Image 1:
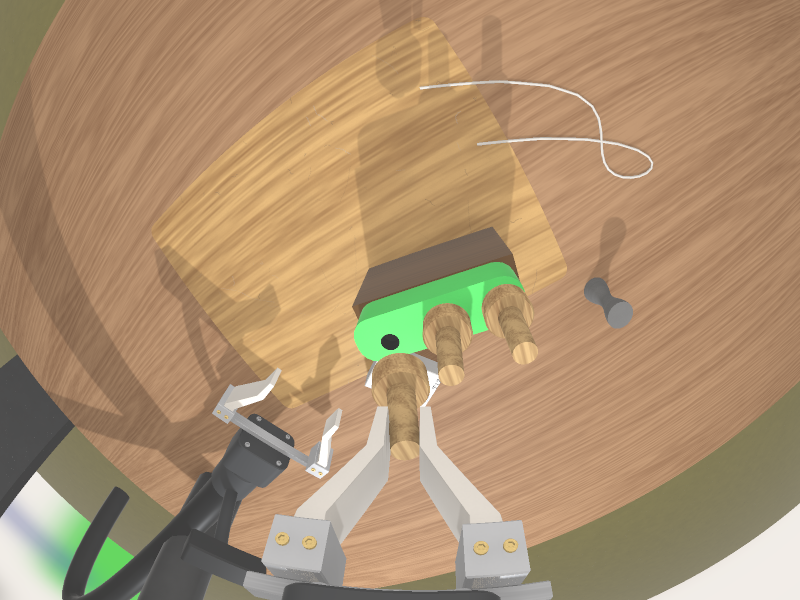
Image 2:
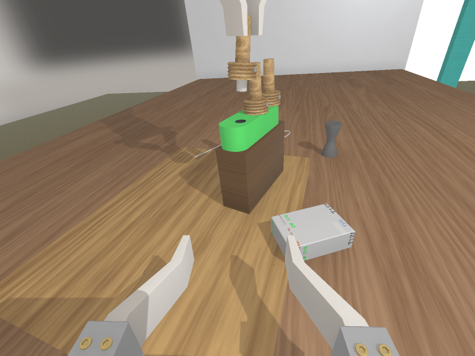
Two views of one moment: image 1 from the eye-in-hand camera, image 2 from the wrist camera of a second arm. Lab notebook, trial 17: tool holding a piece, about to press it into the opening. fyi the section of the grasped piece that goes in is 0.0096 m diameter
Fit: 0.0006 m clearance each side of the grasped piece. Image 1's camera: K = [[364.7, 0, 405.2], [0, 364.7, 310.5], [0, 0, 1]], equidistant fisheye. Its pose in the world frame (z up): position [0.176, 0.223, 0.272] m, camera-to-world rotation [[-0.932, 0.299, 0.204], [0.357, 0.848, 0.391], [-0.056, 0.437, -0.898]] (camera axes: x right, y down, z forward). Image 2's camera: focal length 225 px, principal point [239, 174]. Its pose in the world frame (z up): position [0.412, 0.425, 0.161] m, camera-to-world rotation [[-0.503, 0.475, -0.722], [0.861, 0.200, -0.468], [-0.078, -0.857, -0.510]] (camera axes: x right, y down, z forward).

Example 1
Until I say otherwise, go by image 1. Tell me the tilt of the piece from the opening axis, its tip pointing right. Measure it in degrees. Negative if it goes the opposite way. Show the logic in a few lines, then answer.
Tip at [398, 363]
50 mm back along its center line: [404, 436]
If it were straight, that would be at [389, 434]
The difference has a component of 15.3 px right
At about 2.58 px/mm, that's 15.3 / 2.58 = 5.9 mm
Its rear end leans asin(5.9 / 50) = 7° that way, so its tip points left
Answer: -7
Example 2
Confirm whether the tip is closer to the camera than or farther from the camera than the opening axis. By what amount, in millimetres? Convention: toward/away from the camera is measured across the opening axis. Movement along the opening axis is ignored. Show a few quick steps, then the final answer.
Image 1: tip at [398, 363], opening at [390, 342]
Image 2: tip at [241, 90], opening at [240, 121]
Let g be the gap along the axis, d the offset away from image 1's camera, and s the offset to the right in image 1
s ≈ 6.2 mm
In image 1 it looks 9.6 mm out along the axis: 0.52 g + 0.85 d - 0.02 s = 9.6
In image 2 it looks 27.1 mm out along the axis: 0.95 g - 0.26 d + 0.15 s = 27.1
Solving: g = 26.3 mm, d = -4.6 mm
Answer: closer, 4.6 mm
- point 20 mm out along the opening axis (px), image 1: [386, 361]
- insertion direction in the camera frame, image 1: [0.06, -0.44, 0.90]
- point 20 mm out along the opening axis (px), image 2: [238, 99]
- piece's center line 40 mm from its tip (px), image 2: [243, 40]
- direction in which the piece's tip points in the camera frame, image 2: [-0.03, 0.89, 0.46]
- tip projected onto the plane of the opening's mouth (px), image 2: [243, 118]
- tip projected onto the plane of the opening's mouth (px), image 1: [402, 337]
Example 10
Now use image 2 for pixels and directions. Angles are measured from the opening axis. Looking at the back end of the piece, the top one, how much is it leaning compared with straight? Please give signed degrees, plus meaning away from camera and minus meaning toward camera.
+3°
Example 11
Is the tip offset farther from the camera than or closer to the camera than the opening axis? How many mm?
farther, 7.1 mm
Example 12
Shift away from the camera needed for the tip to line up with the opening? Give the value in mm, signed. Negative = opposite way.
-7.1
